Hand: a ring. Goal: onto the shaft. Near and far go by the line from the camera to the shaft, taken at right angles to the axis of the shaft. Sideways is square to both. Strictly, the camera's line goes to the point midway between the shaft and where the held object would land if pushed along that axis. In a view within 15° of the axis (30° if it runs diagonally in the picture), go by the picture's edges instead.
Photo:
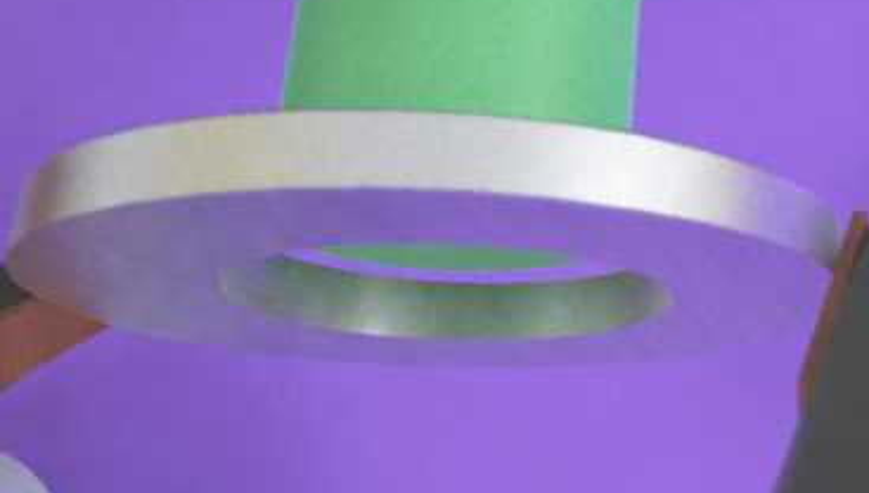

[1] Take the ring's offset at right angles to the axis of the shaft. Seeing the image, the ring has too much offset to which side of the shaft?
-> The right
